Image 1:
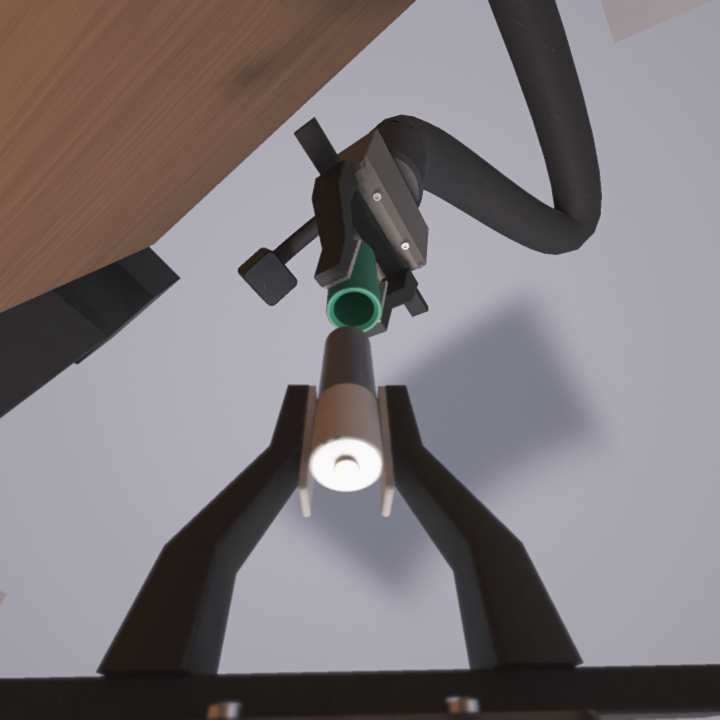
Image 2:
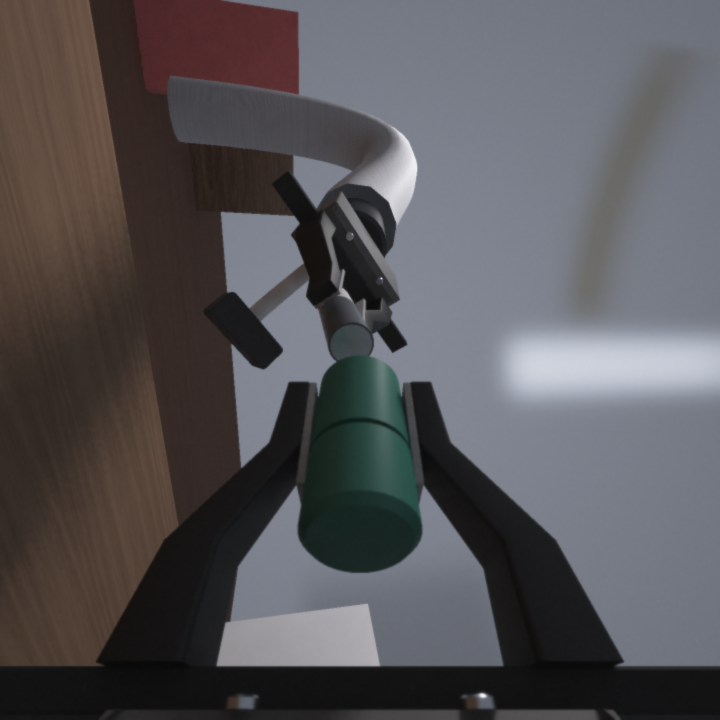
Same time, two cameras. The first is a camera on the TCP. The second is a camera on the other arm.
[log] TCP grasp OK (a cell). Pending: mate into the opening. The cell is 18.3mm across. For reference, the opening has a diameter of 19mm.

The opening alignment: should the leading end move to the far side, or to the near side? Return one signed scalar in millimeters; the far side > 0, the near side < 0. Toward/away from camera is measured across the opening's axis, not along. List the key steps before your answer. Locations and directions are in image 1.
Image 1: leading end at (347, 346), opening at (354, 311)
Image 2: leading end at (351, 344), opening at (360, 388)
Let g be the gap along the axis, d the offset away from image 1's camera, and s the offset to the right in image 1
s ≈ -2.8 mm
In image 1 it looks 13.7 mm out along the axis: 0.54 g + 0.84 d + 0.01 s = 13.7
In image 2 it looks -3.3 mm across the axis (right is positive): 0.84 d + 0.54 s = -3.3
Solving: g = 28.7 mm, d = -2.1 mm
Answer: 2.1
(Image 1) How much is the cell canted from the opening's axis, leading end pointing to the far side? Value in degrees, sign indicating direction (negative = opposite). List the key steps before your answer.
If it were straight, the cell would be seen about 38° from end-on
It's seen about 27° from end-on
Its rear end leans 38 - 27 = 11° to the near side, so its leading end points to the far side
Answer: 11
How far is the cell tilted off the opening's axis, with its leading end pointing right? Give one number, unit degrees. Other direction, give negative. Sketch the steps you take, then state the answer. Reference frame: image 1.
Leading end at (347, 346)
50 mm back along its center line: (347, 426)
If it were straight, that would be at (347, 451)
The difference has a component of 0.0 px right
At about 3.49 px/mm, that's 0.0 / 3.49 = 0.0 mm
Its rear end leans asin(0.0 / 50) = 0° that way
Answer: 0
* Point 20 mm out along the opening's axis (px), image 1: (354, 338)
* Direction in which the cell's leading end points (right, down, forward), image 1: [-0.03, -0.48, 0.88]
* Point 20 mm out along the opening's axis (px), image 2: (360, 358)
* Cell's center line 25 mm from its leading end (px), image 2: (343, 324)
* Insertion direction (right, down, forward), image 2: [0.00, 0.50, -0.87]
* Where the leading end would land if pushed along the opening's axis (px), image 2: (349, 385)
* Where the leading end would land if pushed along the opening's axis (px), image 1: (347, 307)
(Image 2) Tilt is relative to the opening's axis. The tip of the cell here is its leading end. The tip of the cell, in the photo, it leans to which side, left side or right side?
right
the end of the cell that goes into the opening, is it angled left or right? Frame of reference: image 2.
right
